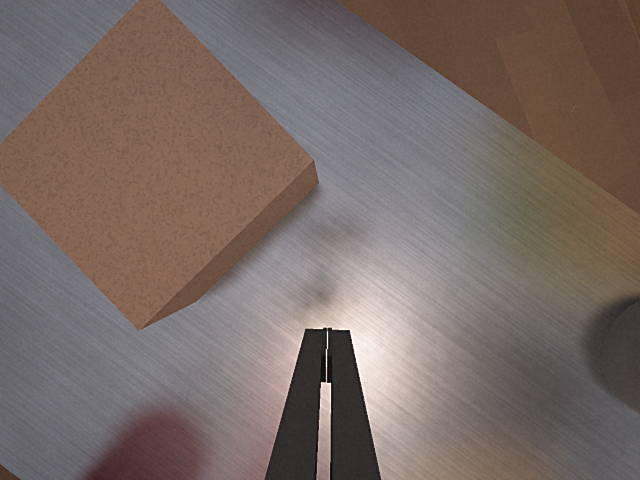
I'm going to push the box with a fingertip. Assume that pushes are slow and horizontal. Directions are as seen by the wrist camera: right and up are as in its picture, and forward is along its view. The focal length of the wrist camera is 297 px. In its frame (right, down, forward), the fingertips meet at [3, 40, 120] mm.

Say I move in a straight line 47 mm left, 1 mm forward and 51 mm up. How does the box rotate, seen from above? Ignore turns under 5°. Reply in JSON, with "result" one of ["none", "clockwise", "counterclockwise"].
{"result": "none"}

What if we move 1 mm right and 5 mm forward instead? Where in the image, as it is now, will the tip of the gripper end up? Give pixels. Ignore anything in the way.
[328, 335]
